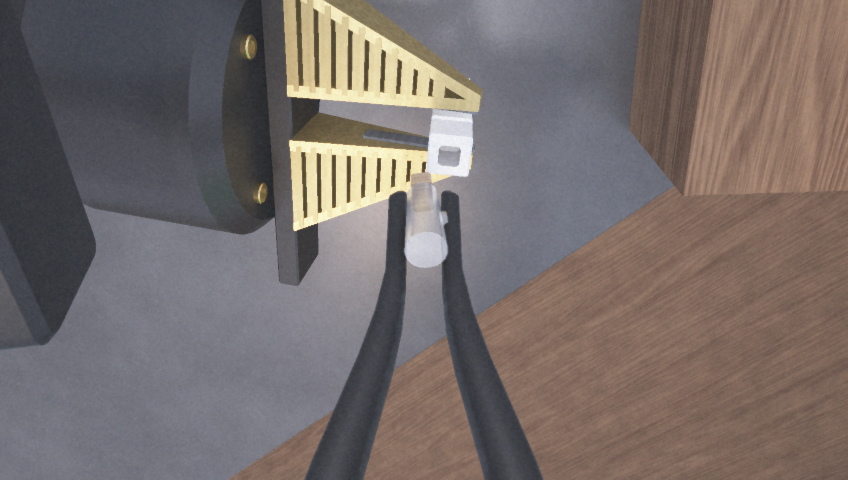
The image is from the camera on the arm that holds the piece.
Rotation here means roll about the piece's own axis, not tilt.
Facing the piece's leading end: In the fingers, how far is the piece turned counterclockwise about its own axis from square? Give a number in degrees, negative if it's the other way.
-6
